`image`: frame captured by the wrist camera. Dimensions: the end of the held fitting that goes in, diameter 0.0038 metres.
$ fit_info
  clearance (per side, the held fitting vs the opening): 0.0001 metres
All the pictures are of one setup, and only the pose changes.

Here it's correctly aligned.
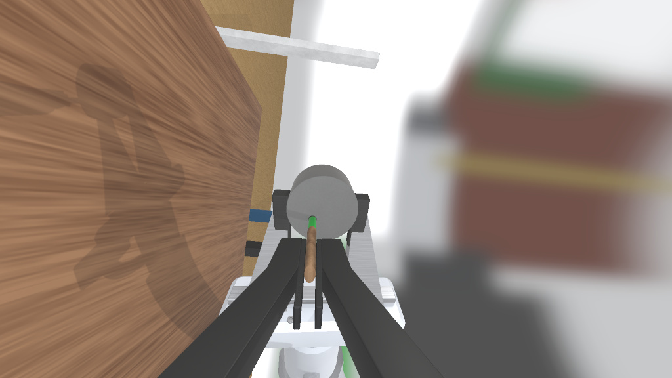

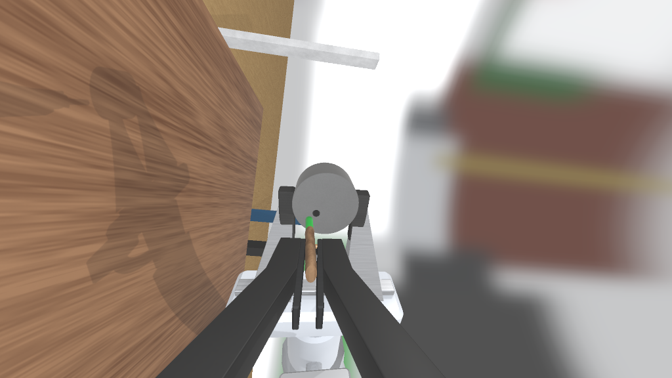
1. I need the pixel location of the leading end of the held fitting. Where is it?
(309, 219)

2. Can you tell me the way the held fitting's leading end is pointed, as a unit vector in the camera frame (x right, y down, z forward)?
[-0.15, -0.35, 0.93]

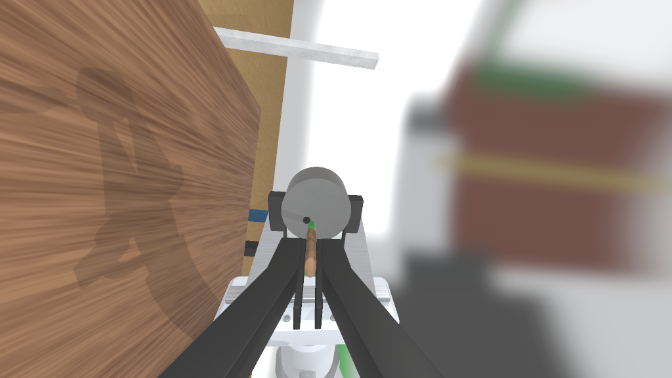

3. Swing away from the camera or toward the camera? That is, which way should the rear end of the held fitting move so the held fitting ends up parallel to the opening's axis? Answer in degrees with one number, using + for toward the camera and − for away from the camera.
-7.7

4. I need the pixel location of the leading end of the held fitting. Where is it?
(311, 224)

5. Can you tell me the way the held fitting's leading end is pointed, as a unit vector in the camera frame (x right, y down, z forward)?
[-0.11, -0.22, 0.97]

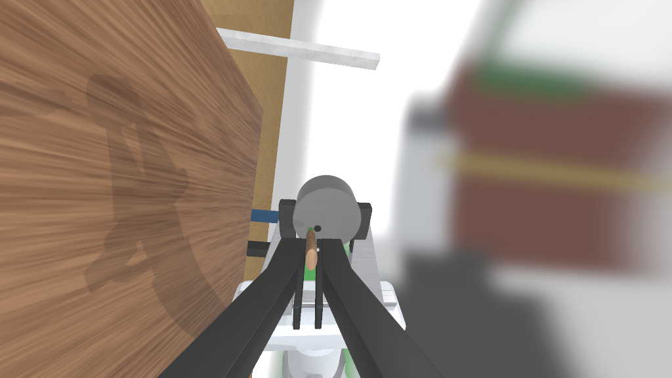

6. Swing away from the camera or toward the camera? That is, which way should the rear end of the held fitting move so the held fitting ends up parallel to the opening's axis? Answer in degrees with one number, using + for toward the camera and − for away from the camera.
-16.5

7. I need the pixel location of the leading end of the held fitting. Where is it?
(310, 230)

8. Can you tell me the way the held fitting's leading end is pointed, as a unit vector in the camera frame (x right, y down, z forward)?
[-0.14, -0.07, 0.99]

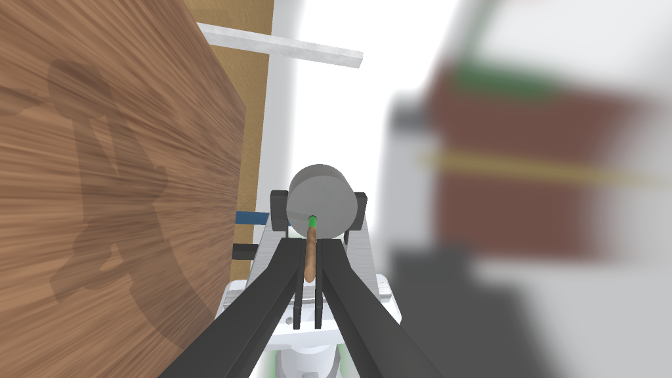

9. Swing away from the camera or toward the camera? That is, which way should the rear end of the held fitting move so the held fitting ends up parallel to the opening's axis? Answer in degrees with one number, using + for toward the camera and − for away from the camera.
-0.4

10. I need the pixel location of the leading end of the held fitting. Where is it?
(312, 219)

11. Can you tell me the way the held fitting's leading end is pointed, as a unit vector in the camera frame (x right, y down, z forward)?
[-0.09, -0.35, 0.93]

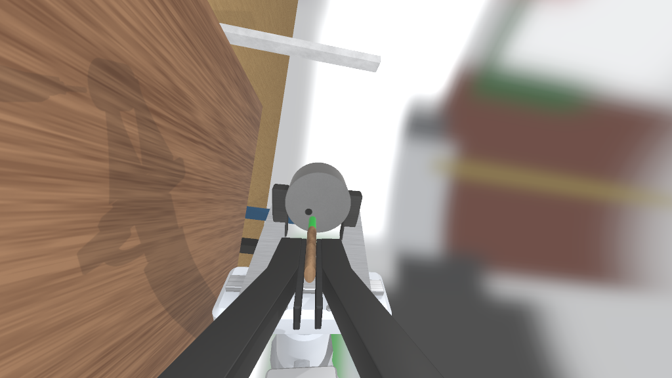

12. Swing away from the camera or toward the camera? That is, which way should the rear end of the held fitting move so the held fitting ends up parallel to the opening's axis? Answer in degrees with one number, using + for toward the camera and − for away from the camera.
0.0

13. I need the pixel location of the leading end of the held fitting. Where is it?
(312, 219)

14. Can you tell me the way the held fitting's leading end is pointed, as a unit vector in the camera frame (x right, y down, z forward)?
[-0.09, -0.35, 0.93]

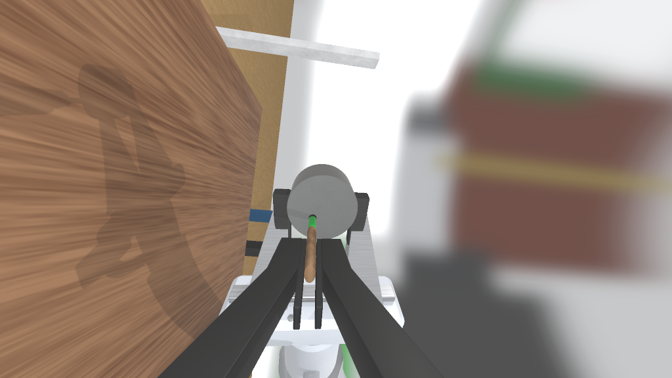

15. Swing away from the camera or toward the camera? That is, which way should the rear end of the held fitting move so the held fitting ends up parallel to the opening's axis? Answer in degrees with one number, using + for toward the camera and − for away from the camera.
0.0

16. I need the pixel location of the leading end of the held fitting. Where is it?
(312, 219)

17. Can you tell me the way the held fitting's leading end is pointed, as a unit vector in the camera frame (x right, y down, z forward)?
[-0.09, -0.35, 0.93]

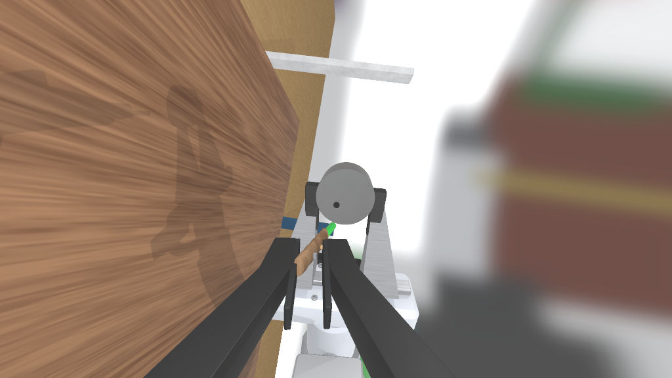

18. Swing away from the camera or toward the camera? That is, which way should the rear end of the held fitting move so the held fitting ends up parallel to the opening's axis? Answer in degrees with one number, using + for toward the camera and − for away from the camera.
-2.7

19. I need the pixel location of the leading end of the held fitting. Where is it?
(332, 225)

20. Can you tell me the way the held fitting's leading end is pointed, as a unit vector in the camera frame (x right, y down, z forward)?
[0.26, -0.20, 0.94]
